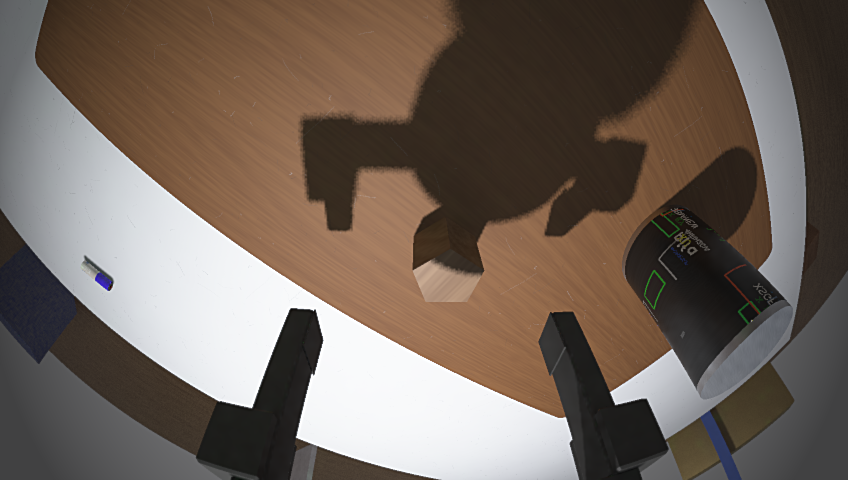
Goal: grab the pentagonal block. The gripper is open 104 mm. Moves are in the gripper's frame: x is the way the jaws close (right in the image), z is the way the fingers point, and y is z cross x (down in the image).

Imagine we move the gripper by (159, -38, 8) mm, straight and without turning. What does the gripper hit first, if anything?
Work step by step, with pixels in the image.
Path of the gripper's tip: (434, 330) to (712, 251)
Height above the table: 63 mm to 55 mm
After 75 mm, a finger hits the can at (721, 363).
Answer: The can

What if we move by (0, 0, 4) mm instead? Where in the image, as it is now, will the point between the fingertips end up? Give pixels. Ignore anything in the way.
(434, 323)

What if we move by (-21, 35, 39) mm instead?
(393, 320)
